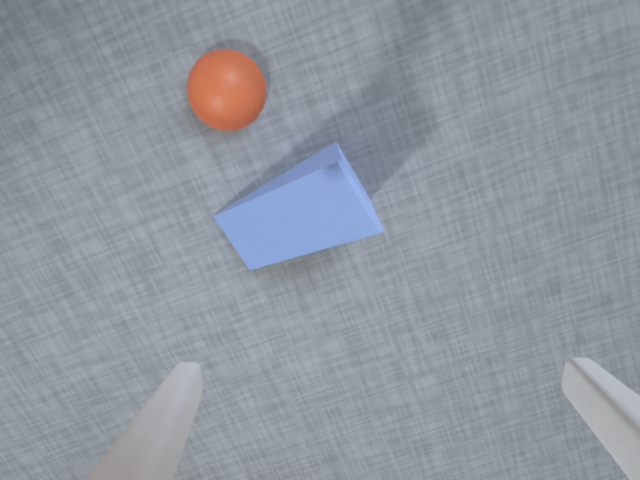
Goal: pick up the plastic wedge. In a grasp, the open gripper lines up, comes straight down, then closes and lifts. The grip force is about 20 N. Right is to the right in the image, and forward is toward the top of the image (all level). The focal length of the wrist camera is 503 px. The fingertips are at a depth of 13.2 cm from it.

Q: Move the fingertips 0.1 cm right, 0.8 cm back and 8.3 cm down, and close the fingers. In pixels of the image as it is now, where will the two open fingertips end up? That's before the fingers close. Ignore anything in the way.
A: (246, 282) and (470, 280)

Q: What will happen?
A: The fingers miss it, and close on air.
